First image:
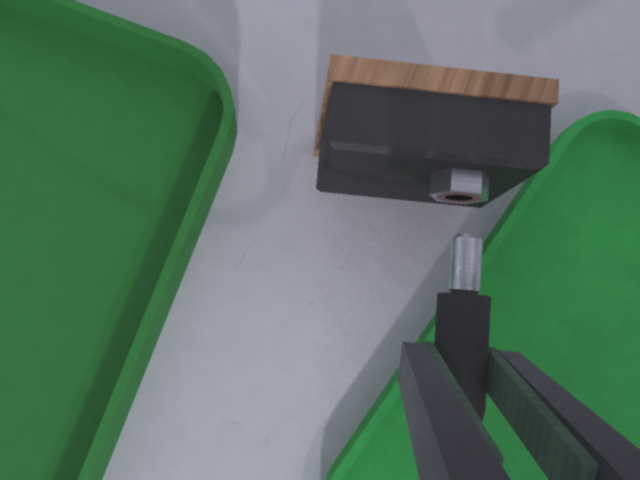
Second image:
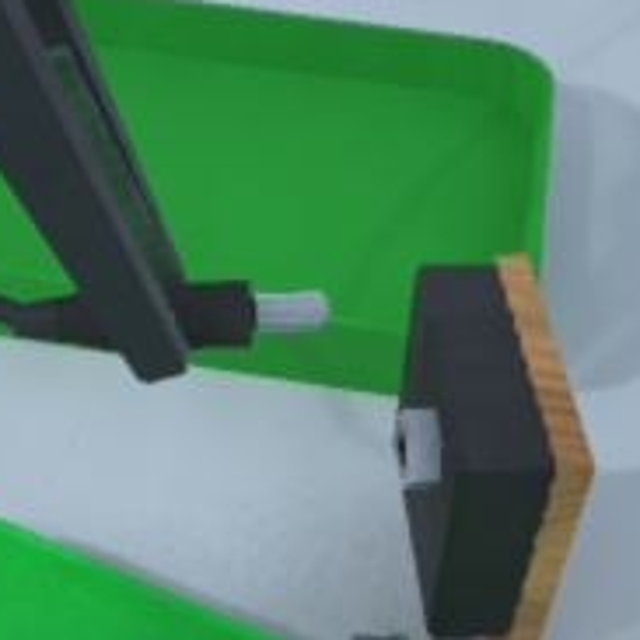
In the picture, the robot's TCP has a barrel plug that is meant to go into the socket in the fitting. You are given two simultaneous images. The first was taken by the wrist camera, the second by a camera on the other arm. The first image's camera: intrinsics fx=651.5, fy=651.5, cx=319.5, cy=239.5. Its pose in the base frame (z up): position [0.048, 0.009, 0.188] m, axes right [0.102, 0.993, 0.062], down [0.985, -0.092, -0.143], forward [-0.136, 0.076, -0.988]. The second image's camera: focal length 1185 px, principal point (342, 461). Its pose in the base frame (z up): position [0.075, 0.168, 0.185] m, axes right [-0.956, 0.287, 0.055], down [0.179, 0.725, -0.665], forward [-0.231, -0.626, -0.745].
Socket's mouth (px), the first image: (458, 197)
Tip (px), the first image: (467, 235)
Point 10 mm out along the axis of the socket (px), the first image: (456, 241)
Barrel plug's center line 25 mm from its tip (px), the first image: (459, 374)
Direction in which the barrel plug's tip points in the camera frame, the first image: [0.09, -0.99, 0.14]
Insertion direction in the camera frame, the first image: [0.09, -0.99, 0.15]
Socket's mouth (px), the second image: (402, 450)
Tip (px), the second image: (326, 311)
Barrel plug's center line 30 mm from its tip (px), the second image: (115, 317)
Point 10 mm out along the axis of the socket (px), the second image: (340, 452)
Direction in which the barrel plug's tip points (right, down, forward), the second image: [0.99, -0.04, 0.10]
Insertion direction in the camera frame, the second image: [0.99, -0.04, 0.11]
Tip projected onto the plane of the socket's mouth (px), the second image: (414, 309)
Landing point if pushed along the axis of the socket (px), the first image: (471, 166)

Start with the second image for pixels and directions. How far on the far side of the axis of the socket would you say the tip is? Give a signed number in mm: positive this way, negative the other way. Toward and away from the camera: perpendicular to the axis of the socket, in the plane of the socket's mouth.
-14.6

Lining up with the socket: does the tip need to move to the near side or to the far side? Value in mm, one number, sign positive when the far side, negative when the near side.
+14.6

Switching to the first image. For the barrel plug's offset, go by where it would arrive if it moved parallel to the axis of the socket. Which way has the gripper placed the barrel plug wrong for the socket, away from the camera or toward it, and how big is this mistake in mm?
Toward the camera, 25.7 mm.
